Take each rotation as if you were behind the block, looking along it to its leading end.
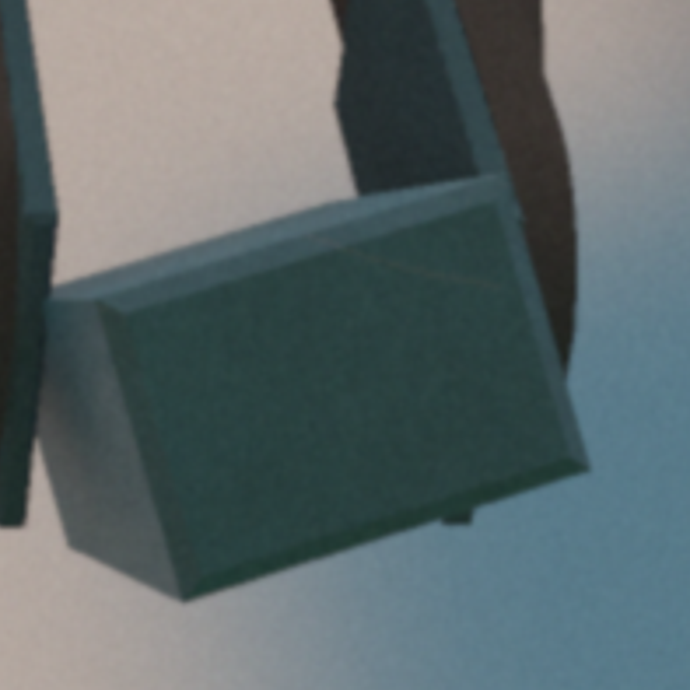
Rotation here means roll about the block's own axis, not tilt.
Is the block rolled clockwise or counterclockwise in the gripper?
Clockwise

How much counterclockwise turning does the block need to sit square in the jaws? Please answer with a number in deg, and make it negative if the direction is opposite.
17
